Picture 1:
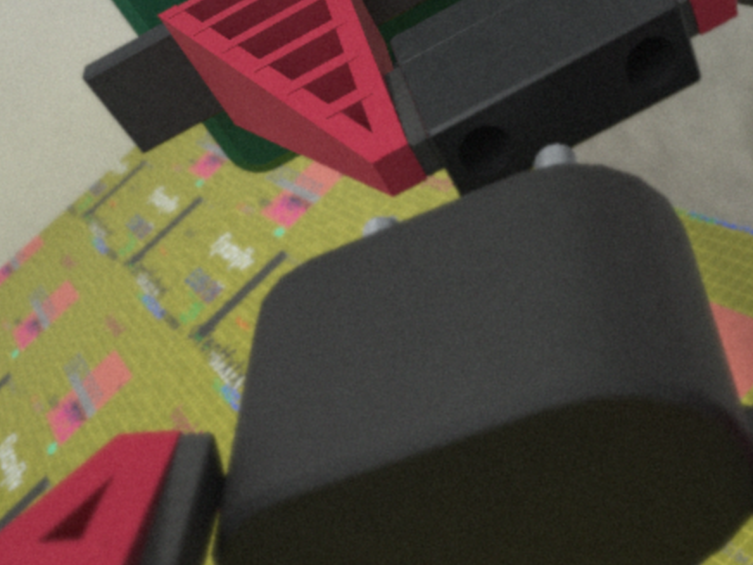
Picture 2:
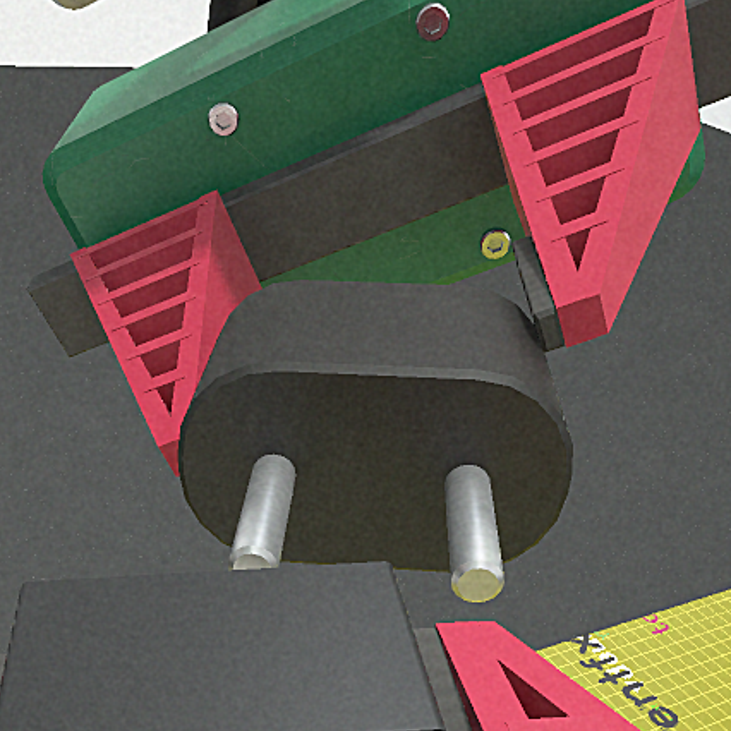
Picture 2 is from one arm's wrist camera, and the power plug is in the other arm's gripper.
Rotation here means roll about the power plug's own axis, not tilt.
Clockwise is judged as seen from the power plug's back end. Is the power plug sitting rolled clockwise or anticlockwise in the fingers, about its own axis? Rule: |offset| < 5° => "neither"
anticlockwise
